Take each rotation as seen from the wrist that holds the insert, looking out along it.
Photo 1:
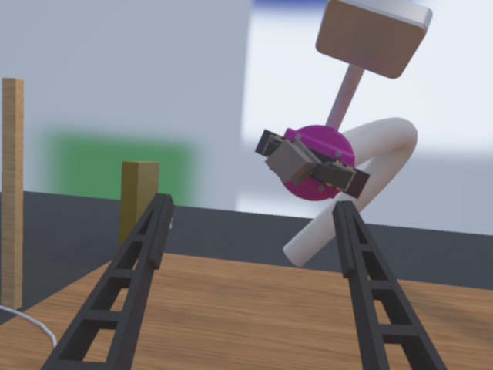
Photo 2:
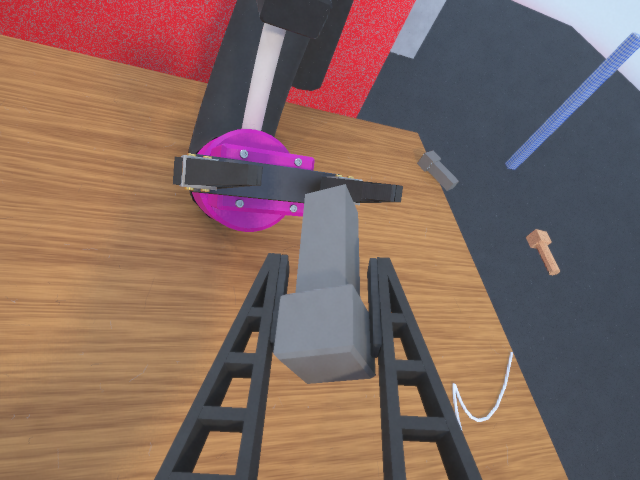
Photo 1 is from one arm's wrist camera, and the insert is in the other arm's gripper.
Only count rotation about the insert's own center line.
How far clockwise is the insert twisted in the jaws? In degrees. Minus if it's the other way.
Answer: -21
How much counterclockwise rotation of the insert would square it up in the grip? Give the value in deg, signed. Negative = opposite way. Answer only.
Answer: -21
